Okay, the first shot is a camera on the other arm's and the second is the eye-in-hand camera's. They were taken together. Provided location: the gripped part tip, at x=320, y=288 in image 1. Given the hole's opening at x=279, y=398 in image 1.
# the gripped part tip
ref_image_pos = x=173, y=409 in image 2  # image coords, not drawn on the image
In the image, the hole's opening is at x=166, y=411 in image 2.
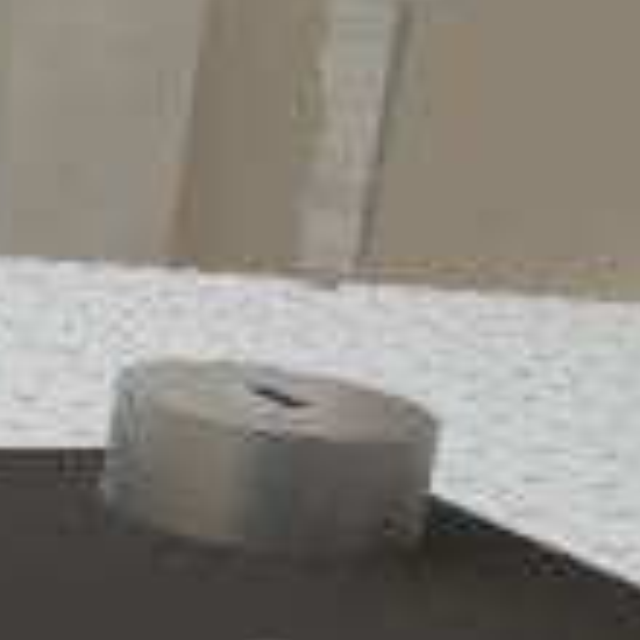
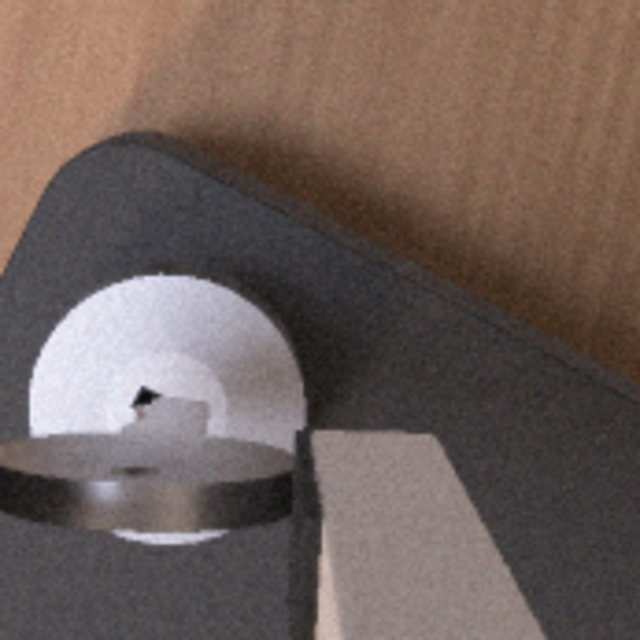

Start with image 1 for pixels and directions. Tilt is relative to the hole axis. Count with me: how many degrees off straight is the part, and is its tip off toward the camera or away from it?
3.7 degrees, toward the camera.
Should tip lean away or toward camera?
away
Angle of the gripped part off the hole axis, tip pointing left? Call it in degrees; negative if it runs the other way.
0.8
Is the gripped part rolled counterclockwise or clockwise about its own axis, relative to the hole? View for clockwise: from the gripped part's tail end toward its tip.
Counterclockwise
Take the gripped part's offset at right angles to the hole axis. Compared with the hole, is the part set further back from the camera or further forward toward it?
Further back
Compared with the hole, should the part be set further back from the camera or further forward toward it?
Further forward
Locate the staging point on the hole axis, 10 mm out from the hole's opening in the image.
x=296, y=290
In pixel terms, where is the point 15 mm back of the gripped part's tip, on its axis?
x=348, y=125
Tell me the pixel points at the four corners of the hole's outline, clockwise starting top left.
x=243, y=388, x=268, y=388, x=315, y=408, x=290, y=408
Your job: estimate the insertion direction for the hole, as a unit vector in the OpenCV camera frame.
[-0.16, 0.97, 0.18]
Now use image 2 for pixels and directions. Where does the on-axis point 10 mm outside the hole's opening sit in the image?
x=161, y=432
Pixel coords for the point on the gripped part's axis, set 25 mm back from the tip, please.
x=156, y=450
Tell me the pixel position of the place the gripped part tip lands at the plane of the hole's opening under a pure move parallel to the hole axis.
x=178, y=390
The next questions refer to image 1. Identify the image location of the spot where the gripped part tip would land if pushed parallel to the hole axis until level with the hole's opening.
x=302, y=398
